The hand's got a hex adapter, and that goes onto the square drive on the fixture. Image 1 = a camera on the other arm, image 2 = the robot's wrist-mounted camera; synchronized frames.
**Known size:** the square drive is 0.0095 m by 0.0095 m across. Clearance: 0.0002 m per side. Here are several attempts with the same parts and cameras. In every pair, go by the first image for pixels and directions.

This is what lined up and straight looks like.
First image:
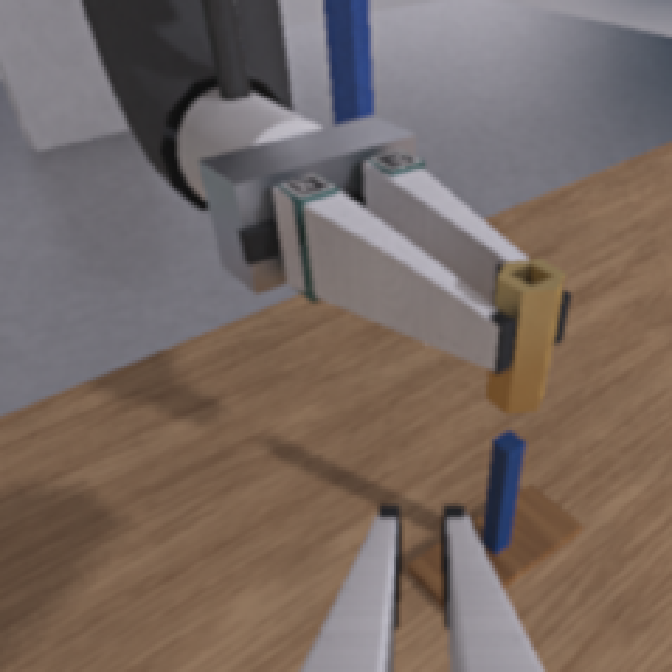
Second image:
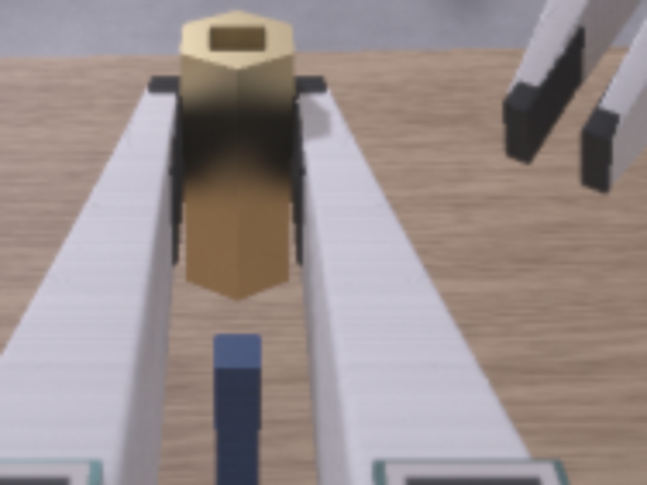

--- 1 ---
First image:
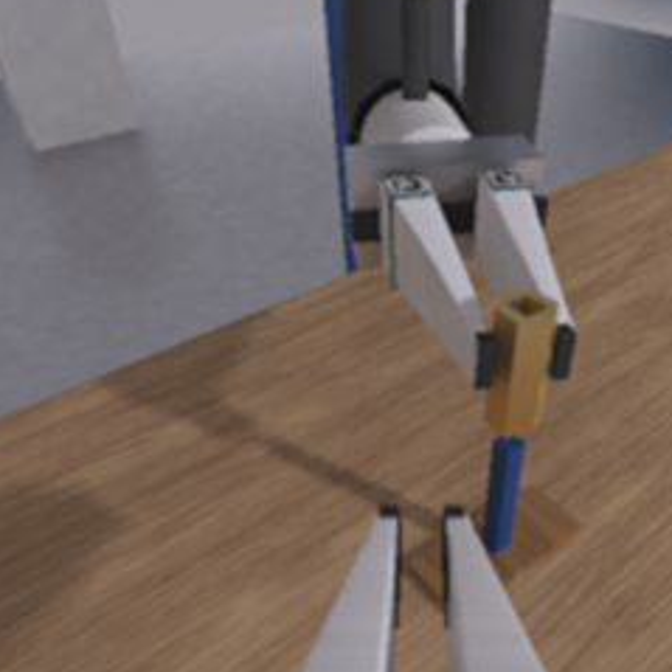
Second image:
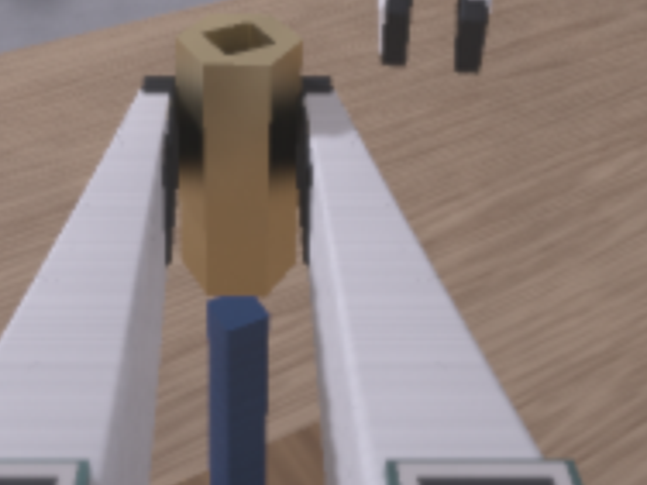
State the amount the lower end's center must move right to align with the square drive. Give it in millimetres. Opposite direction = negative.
0.1
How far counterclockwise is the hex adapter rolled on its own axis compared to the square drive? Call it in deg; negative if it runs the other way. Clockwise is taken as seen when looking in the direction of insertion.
0
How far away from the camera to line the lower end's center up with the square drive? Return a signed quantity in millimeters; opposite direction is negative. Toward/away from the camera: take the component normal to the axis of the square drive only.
0.0
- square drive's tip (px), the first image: [509, 441]
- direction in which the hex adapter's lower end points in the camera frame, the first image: [-0.01, 0.71, 0.70]

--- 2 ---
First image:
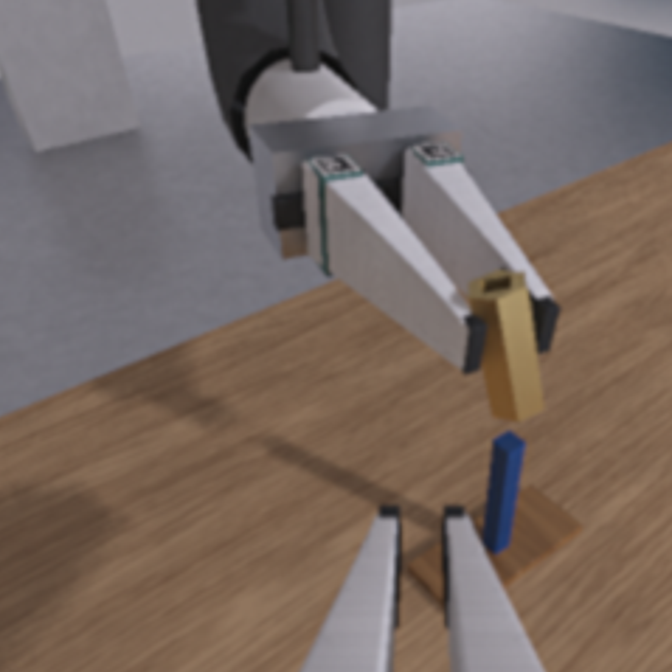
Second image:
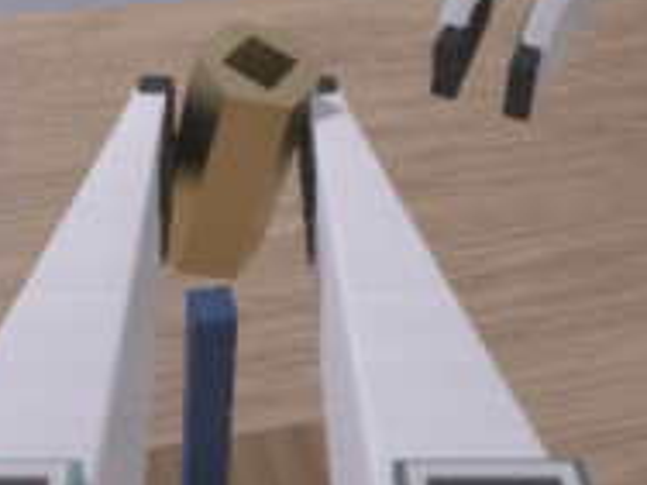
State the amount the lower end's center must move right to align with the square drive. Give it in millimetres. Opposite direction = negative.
-1.2
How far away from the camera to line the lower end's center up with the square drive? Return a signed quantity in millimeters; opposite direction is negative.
-0.9
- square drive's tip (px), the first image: [509, 441]
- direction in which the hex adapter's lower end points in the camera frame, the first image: [0.23, 0.76, 0.61]

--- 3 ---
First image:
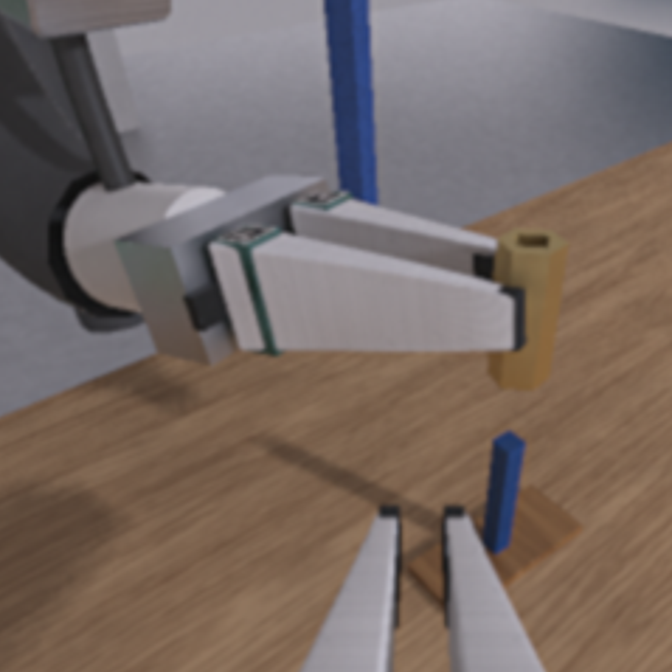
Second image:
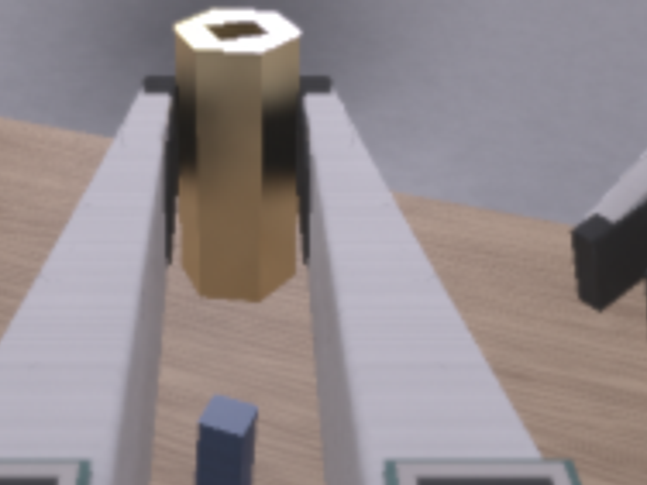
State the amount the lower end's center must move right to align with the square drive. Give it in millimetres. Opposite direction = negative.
0.0
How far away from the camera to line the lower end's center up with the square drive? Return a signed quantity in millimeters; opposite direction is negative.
0.0
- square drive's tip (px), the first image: [509, 441]
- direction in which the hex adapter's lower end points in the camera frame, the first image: [0.00, 0.76, 0.64]

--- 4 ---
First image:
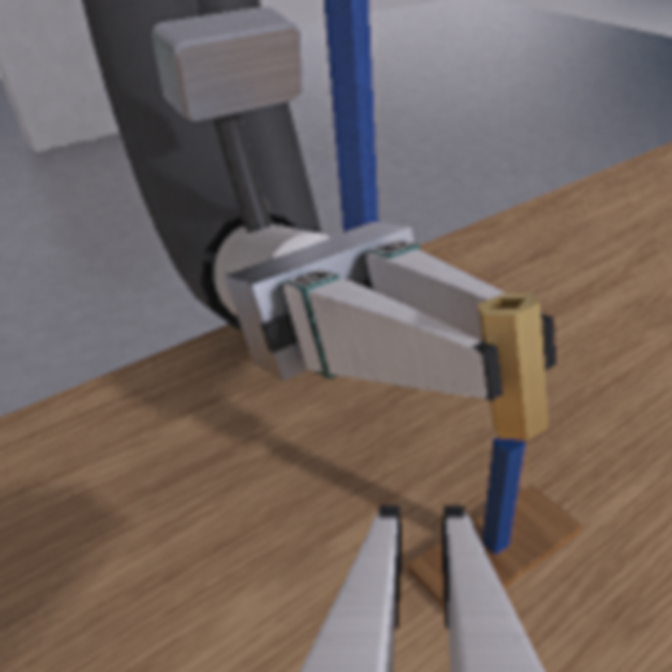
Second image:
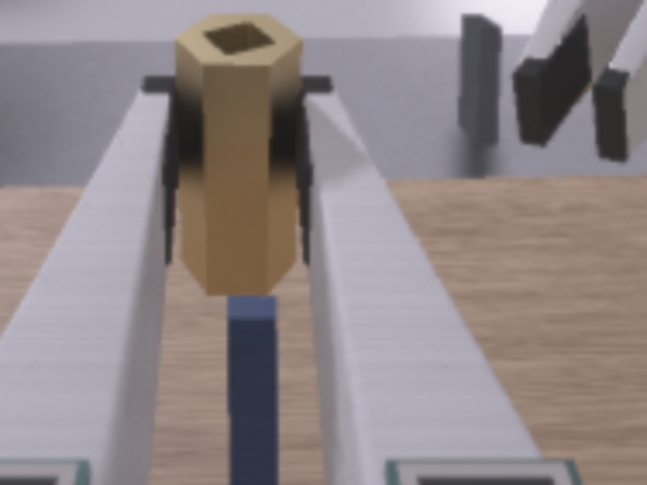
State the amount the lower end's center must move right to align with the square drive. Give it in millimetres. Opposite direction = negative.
-3.3
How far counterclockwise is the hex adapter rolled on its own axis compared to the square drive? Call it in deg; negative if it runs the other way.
28
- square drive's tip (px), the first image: [509, 441]
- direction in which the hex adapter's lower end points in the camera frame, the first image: [0.17, 0.83, 0.54]
